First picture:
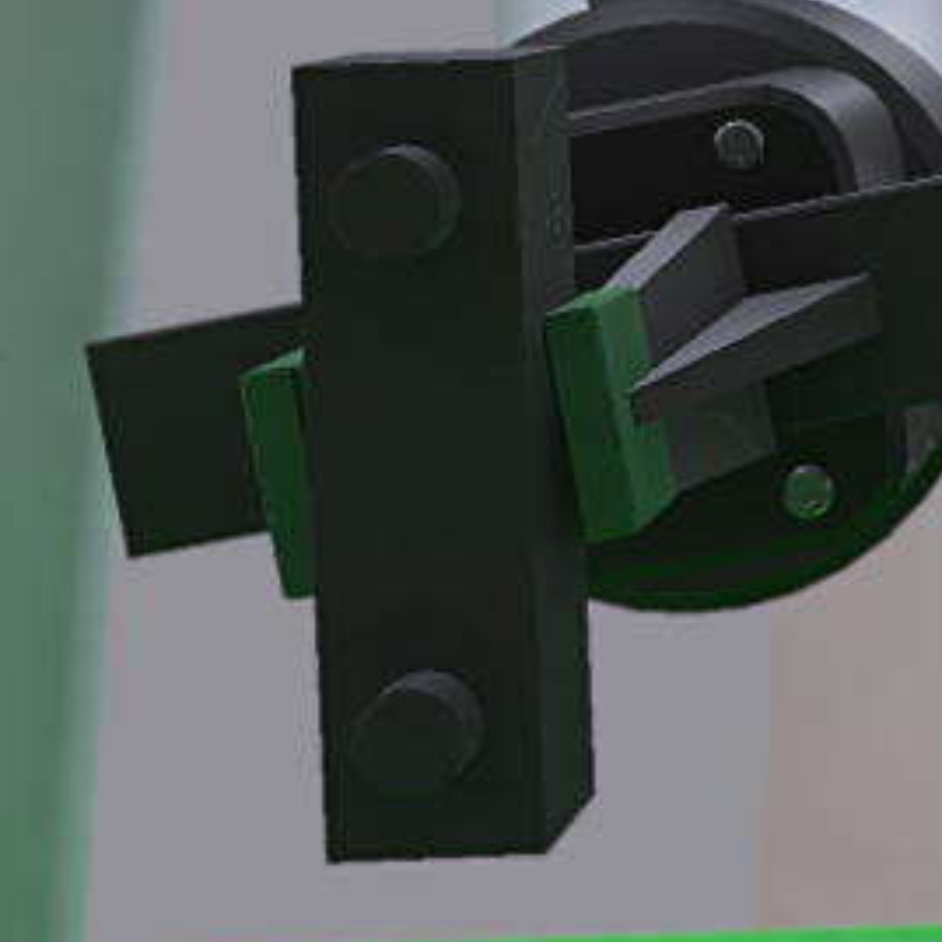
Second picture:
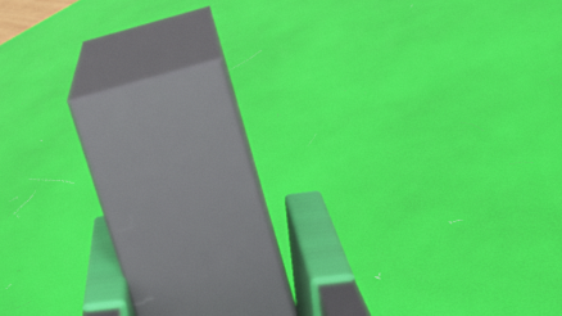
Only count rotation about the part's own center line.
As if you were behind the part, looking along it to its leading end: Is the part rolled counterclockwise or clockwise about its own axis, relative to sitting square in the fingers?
Counterclockwise
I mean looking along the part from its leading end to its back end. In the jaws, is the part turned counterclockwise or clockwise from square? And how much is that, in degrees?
8.9° clockwise
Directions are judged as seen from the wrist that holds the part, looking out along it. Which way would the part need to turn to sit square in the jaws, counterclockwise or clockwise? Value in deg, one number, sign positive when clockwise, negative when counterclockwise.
8.9
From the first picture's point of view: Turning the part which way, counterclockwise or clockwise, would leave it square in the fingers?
Counterclockwise
